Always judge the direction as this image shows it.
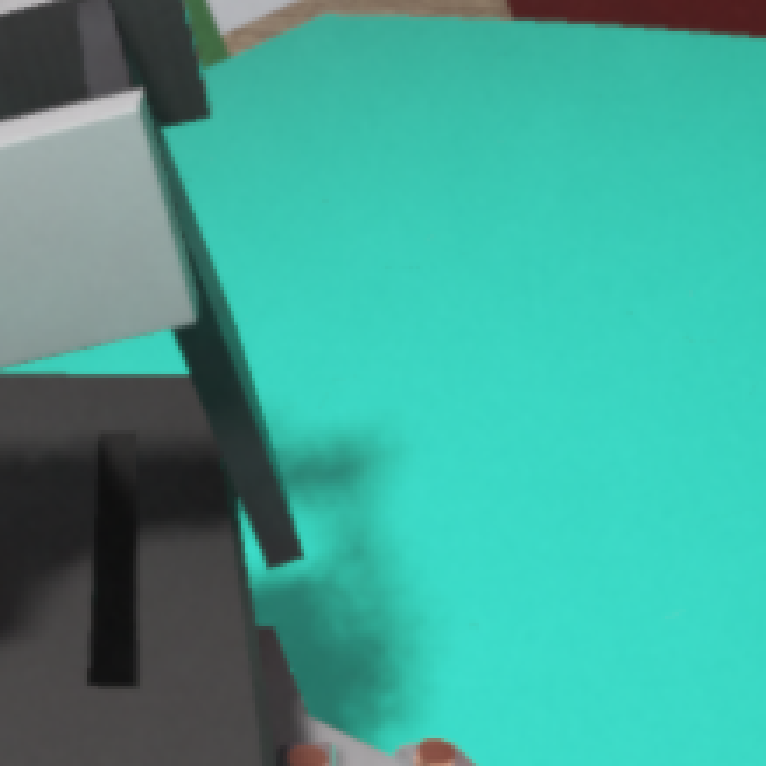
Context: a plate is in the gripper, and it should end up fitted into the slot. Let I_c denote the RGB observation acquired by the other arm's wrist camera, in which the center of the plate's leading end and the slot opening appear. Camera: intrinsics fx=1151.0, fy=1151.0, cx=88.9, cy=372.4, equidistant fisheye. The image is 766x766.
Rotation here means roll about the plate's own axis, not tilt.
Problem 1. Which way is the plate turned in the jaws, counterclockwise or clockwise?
Counterclockwise
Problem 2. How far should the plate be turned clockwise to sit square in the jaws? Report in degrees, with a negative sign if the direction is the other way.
8
